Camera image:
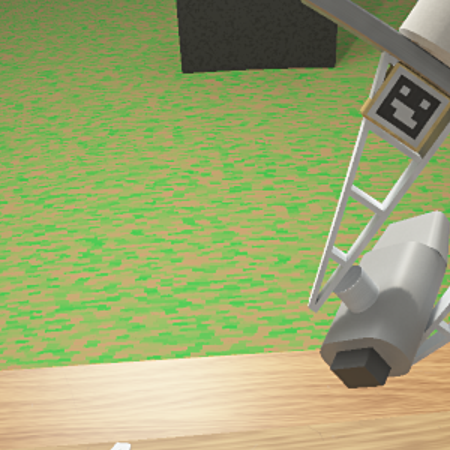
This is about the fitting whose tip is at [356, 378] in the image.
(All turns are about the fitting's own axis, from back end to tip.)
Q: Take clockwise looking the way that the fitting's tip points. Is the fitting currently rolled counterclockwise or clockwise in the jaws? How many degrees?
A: 23° counterclockwise

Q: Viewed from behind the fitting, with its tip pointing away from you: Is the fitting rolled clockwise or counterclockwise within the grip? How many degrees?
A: 23° counterclockwise

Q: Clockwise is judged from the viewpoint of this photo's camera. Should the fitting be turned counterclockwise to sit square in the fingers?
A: yes

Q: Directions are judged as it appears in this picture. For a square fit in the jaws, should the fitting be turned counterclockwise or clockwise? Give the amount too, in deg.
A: 23° counterclockwise
